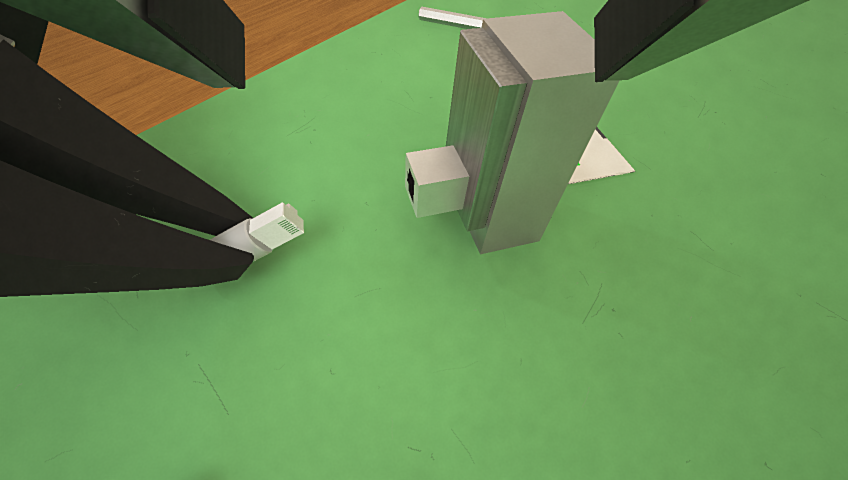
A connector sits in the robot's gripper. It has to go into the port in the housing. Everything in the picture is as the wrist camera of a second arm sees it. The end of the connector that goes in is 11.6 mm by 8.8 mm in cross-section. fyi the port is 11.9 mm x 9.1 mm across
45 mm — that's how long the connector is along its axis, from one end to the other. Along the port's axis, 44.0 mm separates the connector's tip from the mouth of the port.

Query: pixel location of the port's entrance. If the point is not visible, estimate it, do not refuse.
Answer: [411, 186]

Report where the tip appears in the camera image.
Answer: [293, 217]

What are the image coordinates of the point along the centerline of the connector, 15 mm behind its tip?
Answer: [260, 235]

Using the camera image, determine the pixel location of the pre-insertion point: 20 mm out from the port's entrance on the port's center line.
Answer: [358, 195]

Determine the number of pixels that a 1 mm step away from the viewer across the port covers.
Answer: 0.6

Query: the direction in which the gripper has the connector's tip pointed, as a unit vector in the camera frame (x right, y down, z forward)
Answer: [0.88, -0.43, -0.21]

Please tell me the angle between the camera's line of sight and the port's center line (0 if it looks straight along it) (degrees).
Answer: 78.0

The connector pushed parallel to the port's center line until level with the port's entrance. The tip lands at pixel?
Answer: [411, 195]

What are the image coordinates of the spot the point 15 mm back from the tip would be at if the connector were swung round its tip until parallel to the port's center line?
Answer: [250, 225]

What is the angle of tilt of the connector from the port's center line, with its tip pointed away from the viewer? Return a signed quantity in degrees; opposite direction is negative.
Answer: -22.0

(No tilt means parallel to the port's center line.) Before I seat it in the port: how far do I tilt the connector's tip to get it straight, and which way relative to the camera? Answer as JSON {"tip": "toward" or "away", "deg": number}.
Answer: {"tip": "away", "deg": 22.0}

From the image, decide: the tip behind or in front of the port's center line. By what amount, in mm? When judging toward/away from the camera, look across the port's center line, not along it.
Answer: 3.8 mm behind

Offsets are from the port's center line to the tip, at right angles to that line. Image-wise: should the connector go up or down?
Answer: Up

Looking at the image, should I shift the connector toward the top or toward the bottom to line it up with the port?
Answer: Shift it toward the top of the image.

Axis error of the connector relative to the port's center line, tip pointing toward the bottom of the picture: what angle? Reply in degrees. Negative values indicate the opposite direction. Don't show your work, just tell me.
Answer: -16.4

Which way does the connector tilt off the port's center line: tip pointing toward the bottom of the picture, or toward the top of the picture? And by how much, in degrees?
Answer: 16.4° up

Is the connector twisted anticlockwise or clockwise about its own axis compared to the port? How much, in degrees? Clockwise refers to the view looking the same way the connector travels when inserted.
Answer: 4.9° anticlockwise
